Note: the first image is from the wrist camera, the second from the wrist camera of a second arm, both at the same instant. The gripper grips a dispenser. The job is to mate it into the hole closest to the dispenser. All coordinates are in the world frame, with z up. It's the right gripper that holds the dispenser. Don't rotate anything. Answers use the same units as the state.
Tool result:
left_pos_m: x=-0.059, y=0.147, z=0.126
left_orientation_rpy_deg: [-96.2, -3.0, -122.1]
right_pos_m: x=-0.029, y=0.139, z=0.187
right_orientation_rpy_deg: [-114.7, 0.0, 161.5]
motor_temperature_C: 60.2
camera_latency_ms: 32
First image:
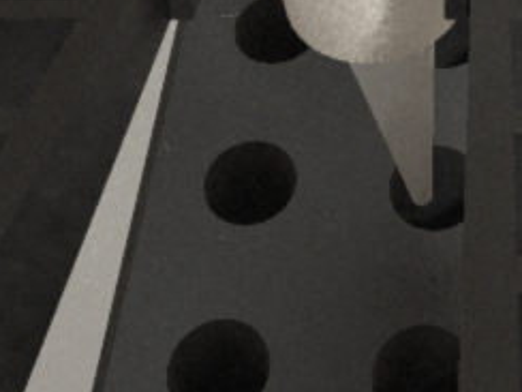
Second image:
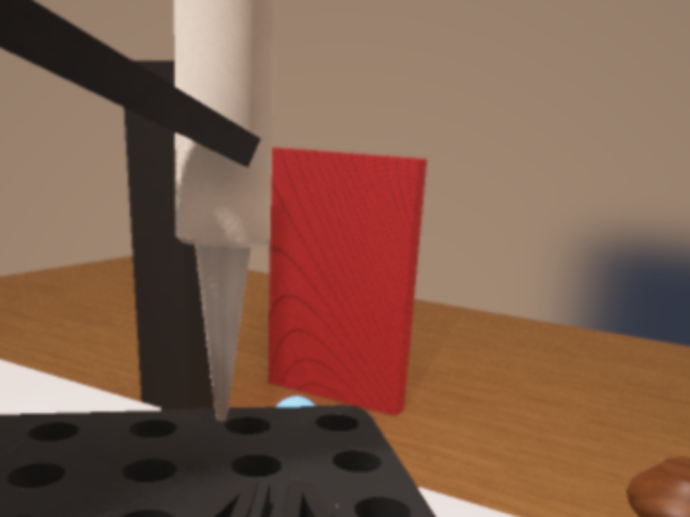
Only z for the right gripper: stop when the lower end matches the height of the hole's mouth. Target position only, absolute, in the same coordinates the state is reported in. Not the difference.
x=-0.029, y=0.139, z=0.176
